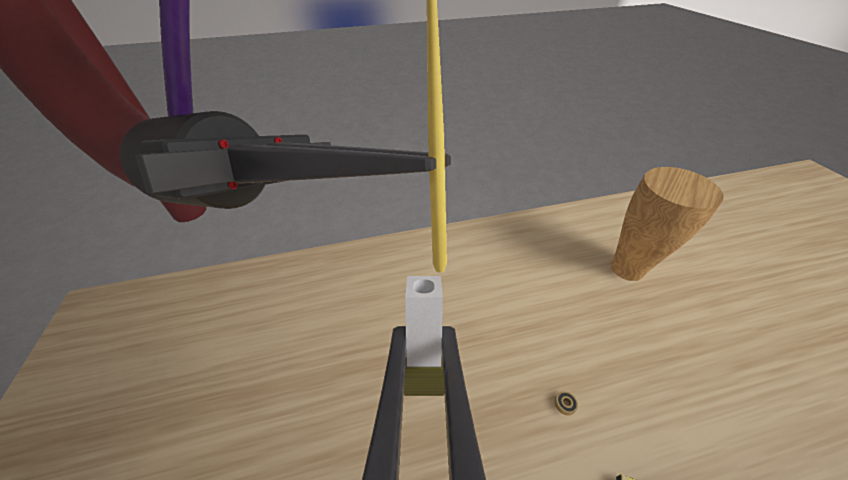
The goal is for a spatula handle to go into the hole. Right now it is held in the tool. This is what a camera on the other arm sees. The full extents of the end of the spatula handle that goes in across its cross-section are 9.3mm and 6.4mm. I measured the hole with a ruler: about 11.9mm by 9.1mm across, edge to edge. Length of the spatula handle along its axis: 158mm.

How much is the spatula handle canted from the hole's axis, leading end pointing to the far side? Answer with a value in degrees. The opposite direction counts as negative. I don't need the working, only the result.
-4
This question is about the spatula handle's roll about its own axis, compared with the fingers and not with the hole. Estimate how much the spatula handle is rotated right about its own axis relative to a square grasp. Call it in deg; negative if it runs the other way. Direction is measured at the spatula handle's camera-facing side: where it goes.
26
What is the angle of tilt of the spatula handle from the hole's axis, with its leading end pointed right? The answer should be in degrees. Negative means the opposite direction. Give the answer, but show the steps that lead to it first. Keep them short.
Leading end at (440, 270)
50 mm back along its center line: (436, 158)
If it were straight, that would be at (442, 159)
The difference has a component of 5.6 px left
At about 2.46 px/mm, that's 5.6 / 2.46 = 2.3 mm
Its rear end leans asin(2.3 / 50) = 3° that way, so its leading end points right
Final answer: 3
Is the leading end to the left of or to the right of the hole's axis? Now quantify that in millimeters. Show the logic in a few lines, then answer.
Leading end at (440, 270), hole at (424, 286)
Gap along the axis ≈ 1.9 mm
Pushed straight in, it lands at (439, 273)
Its miss has a component of 15.8 px right
Scale that way ≈ 2.24 px/mm
Offset = 15.8 / 2.24 = 7.1 mm
Final answer: 7.1 mm right
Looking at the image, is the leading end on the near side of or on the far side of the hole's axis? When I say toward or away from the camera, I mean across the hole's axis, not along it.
far side
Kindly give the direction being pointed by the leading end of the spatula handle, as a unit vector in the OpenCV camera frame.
[0.04, 0.95, 0.31]
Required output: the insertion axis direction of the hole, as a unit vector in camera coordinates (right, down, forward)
[0.00, 0.92, 0.38]
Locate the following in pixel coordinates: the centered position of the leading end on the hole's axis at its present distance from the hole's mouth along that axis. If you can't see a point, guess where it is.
(424, 282)
